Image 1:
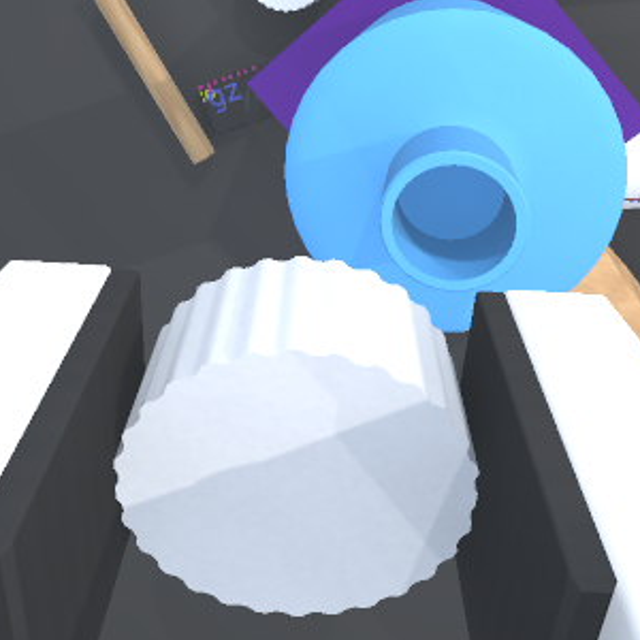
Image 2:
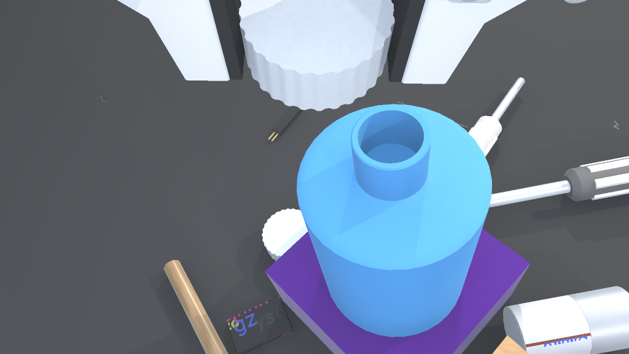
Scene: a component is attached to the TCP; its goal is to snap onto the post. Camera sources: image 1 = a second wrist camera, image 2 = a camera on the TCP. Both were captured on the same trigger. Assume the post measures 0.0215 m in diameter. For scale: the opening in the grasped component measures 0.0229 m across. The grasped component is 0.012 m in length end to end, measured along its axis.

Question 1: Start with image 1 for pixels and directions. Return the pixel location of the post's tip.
[453, 223]
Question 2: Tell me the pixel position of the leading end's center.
[302, 385]
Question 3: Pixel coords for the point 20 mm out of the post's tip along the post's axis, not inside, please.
[458, 285]
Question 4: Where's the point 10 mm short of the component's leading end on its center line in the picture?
[296, 475]
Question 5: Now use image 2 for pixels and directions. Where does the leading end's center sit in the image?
[316, 50]
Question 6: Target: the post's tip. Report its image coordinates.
[390, 135]
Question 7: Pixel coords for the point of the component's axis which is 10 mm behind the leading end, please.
[316, 16]
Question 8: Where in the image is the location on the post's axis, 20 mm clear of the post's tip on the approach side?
[389, 85]
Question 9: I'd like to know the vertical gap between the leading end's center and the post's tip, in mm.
37
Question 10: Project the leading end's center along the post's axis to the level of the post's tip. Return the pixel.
[335, 152]
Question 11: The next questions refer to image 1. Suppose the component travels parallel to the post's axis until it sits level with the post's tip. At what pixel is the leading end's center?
[348, 238]
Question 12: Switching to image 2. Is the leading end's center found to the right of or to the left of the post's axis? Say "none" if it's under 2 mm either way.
Left
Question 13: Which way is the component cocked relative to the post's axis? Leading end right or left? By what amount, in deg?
8 deg left
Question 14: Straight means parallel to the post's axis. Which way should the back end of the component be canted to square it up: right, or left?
It should be canted left.
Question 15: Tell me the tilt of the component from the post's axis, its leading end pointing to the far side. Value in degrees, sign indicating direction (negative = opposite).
9
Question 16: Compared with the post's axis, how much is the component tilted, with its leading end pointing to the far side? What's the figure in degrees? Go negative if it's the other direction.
9
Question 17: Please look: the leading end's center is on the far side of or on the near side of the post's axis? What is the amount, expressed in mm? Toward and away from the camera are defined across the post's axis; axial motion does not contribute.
3 mm to the near side
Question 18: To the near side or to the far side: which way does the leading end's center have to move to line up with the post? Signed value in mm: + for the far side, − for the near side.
3
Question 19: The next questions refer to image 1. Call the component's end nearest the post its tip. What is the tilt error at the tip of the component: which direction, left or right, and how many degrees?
Left, 9°
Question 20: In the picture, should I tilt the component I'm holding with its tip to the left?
No
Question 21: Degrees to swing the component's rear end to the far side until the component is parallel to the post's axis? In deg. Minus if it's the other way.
-9
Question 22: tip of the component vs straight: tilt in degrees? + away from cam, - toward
-9°
